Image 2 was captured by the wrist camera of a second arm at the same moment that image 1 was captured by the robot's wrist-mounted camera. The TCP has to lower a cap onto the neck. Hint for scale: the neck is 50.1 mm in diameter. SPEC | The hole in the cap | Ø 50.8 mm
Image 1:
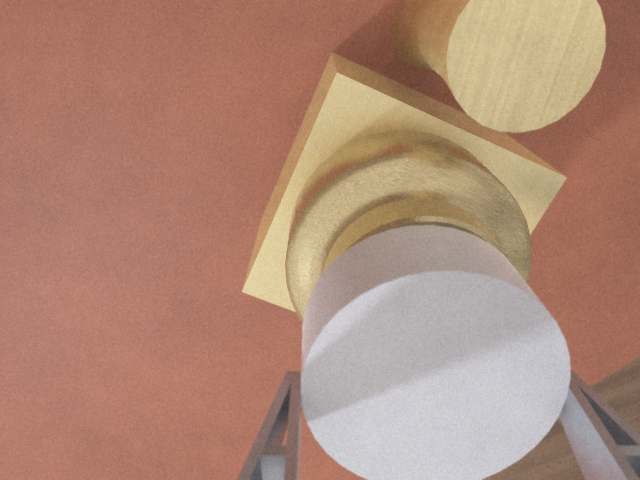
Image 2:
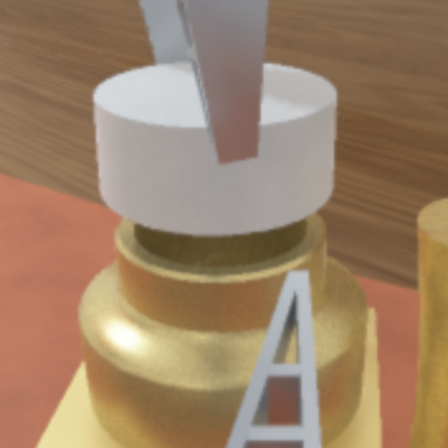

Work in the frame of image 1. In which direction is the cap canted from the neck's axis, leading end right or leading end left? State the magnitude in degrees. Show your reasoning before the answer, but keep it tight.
Leading end at (415, 329)
20 mm back along its center line: (432, 382)
If it were straight, that would be at (431, 382)
The difference has a component of 1.3 px right
At about 4.87 px/mm, that's 1.3 / 4.87 = 0.3 mm
Its rear end leans asin(0.3 / 20) = 1° that way, so its leading end points left
=> left, 1°
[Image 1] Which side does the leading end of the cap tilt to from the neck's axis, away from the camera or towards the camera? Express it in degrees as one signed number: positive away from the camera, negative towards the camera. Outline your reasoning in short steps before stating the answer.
Leading end at (415, 329)
20 mm back along its center line: (432, 382)
If it were straight, that would be at (431, 382)
The difference has a component of 0.2 px towards the camera
At about 3.89 px/mm, that's 0.2 / 3.89 = 0.1 mm
Its rear end leans asin(0.1 / 20) = 0° that way
=> 0
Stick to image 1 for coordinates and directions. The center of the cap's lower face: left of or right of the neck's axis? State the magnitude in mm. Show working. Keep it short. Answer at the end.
Leading end at (415, 329), neck at (420, 308)
Gap along the axis ≈ 9.6 mm
Pushed straight on, it lands at (409, 308)
Its miss has a component of 10.3 px left
Scale that way ≈ 3.93 px/mm
Offset = 10.3 / 3.93 = 2.6 mm
=> left, 2.6 mm
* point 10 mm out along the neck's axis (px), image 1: (427, 329)
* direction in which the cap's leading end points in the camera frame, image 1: [-0.01, -0.40, 0.92]
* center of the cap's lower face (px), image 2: (216, 183)
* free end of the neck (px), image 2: (220, 225)
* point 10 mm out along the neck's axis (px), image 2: (219, 186)
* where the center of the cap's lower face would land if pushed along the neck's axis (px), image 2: (217, 220)
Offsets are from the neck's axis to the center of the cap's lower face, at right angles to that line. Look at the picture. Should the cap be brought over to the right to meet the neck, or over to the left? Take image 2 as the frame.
right
